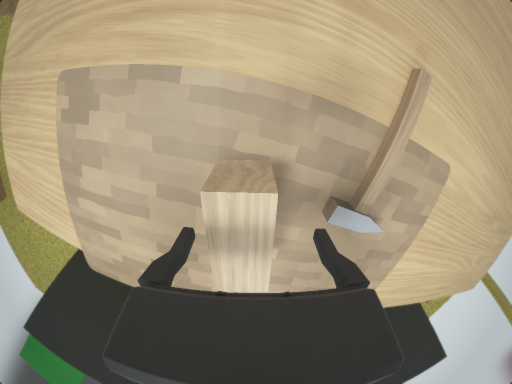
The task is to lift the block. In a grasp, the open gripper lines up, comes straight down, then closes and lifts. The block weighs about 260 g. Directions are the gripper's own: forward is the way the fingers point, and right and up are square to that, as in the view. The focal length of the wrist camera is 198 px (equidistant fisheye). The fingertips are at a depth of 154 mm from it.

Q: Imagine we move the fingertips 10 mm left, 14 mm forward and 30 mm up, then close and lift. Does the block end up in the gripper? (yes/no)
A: yes

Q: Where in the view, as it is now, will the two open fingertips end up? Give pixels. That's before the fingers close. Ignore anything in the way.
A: (182, 191) and (303, 193)

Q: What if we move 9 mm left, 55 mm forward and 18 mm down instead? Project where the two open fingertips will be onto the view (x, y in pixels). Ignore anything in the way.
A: (202, 215) and (291, 216)

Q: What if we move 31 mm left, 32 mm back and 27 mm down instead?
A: (156, 279) and (276, 287)
